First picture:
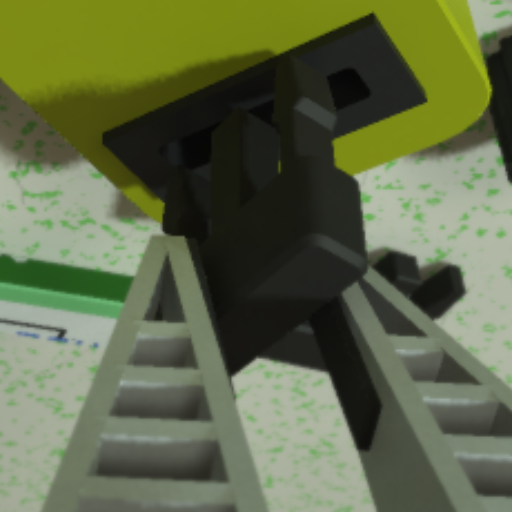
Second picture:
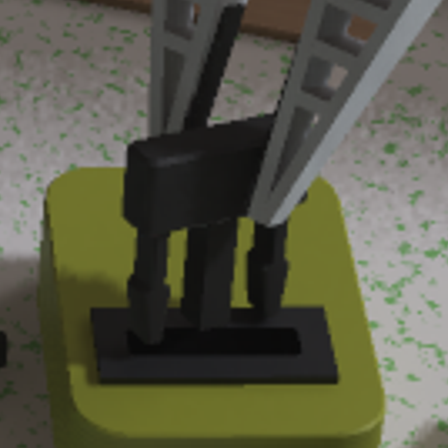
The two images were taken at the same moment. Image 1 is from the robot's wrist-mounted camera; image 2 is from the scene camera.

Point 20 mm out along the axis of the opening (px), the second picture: (222, 264)
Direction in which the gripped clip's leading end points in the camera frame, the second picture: [-0.01, 0.89, 0.45]
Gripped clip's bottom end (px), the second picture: (204, 320)
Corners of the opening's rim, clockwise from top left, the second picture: (125, 328), (297, 327), (303, 355), (129, 355)
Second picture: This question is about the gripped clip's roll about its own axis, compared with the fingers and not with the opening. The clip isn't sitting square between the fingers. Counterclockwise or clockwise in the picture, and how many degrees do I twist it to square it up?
Counterclockwise, 27°
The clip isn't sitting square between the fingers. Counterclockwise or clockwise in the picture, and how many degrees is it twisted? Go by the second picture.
Clockwise, 27°
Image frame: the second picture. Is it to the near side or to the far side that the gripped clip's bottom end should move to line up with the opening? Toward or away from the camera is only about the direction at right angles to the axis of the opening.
Near side
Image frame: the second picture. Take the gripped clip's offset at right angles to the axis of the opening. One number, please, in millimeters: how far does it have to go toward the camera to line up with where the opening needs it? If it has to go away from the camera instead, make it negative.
+3 mm
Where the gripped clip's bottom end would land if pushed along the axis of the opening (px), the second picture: (203, 330)
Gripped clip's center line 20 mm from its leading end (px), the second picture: (212, 231)
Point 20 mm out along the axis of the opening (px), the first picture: (274, 227)
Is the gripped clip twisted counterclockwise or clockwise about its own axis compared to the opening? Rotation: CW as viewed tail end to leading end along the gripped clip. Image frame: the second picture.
Counterclockwise
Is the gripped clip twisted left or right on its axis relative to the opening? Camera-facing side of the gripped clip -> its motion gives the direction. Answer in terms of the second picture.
Right
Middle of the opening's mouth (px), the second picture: (213, 341)
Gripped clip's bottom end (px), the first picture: (244, 129)
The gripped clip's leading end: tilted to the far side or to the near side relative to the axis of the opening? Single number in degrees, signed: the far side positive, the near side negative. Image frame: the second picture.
-11
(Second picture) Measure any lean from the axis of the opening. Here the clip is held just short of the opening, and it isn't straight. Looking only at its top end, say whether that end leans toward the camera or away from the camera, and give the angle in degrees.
Away from the camera, 11°
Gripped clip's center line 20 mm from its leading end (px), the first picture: (245, 219)
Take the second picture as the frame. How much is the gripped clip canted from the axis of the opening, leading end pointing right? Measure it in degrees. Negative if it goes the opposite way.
1
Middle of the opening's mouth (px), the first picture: (261, 123)
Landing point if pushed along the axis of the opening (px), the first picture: (242, 116)
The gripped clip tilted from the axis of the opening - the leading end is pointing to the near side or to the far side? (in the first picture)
Far side
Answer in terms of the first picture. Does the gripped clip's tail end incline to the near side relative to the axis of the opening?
Yes
